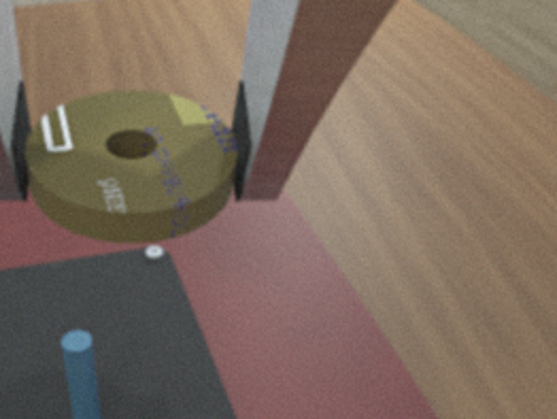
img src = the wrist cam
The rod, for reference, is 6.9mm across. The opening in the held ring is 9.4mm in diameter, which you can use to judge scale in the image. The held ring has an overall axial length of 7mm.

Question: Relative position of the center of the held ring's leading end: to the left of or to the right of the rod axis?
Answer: Right
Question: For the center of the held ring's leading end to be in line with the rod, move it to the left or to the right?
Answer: Left
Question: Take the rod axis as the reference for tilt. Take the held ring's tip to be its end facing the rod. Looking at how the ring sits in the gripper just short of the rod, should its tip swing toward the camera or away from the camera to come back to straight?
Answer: Its tip should swing 7.5° toward the camera.
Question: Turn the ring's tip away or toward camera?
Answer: toward
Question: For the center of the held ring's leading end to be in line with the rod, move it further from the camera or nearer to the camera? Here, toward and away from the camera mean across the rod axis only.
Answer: Further
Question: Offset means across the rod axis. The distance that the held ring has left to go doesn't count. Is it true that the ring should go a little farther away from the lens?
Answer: Yes
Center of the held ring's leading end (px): (131, 174)
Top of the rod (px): (76, 340)
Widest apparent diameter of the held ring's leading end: 204 px
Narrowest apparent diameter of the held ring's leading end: 125 px
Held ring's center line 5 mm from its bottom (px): (131, 153)
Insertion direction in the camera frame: [0.04, 0.79, 0.61]
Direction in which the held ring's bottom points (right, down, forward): [0.00, 0.71, 0.71]
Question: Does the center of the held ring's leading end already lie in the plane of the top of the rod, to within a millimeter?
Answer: No
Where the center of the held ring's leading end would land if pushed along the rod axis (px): (140, 347)
